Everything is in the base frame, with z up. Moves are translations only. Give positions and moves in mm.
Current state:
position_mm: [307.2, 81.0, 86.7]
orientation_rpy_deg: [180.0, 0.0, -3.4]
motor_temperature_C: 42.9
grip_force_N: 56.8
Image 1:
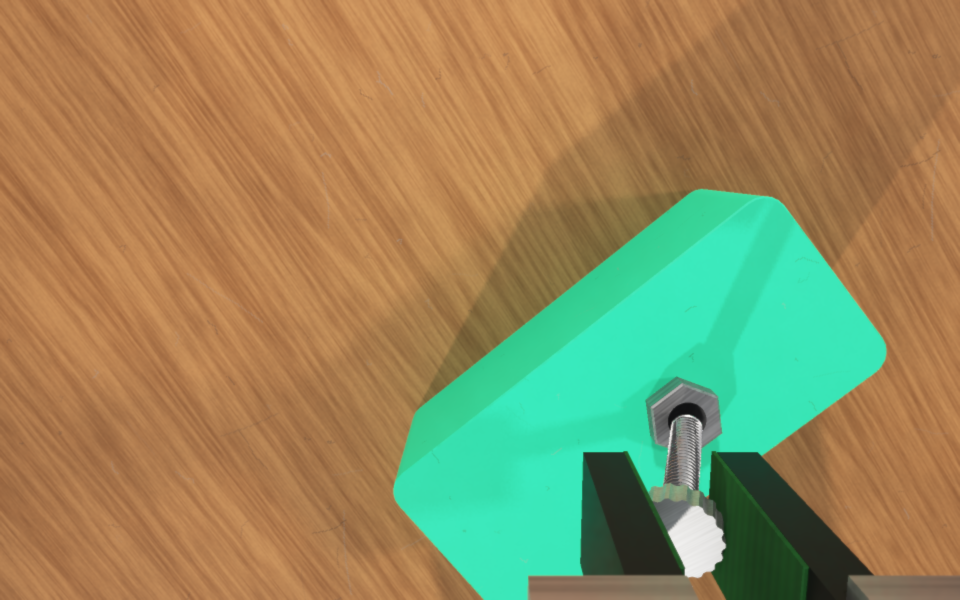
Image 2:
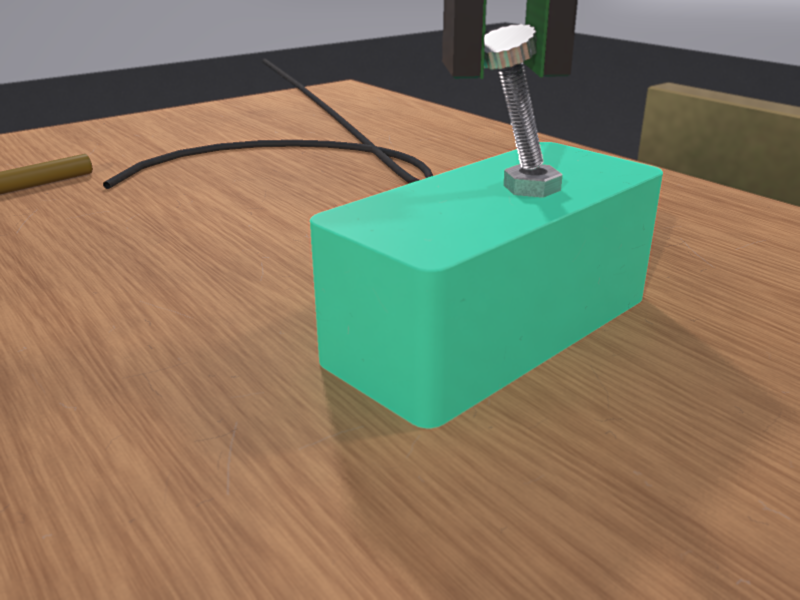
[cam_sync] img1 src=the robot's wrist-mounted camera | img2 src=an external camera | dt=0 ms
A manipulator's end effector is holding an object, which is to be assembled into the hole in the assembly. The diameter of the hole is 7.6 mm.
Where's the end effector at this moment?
[307.2, 81.0, 86.7]
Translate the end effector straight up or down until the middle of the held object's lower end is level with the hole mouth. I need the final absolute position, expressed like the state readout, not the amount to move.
[307.2, 81.0, 84.6]
